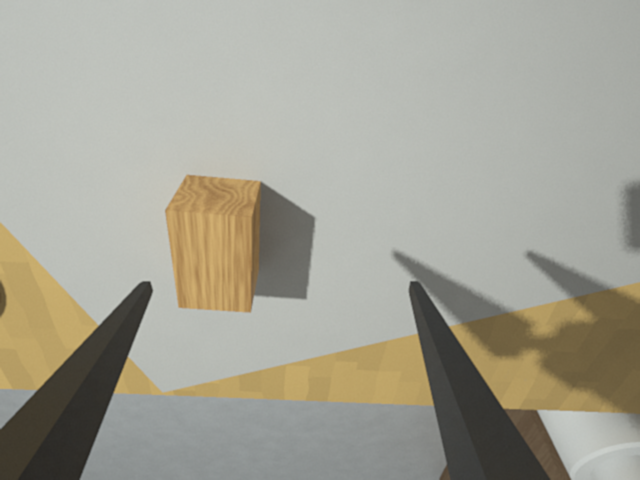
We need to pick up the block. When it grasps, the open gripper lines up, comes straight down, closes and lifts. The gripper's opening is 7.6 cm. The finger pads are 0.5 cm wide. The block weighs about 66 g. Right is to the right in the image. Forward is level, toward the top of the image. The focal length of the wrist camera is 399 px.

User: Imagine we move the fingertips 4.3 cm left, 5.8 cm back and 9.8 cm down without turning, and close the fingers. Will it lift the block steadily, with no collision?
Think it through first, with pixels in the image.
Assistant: Open fingertips: (159, 249) and (290, 249)
Their height above the table: 2.2 cm
Way in: clear.
The fingers overlap it by 1.8 cm from their tips.
Width at the pads: 4.2 cm
Once gripped, the pads press on it about 5° from head-on.
Weight: about 66 g
Center of mass: (219, 244), 0.3 cm horizontally from the middle of where it's gripped
The pads can hold that.
Answer: Yes

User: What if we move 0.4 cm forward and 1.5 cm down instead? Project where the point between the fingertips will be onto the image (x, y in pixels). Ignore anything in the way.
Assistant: (283, 244)

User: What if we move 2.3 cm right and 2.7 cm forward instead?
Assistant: (366, 205)
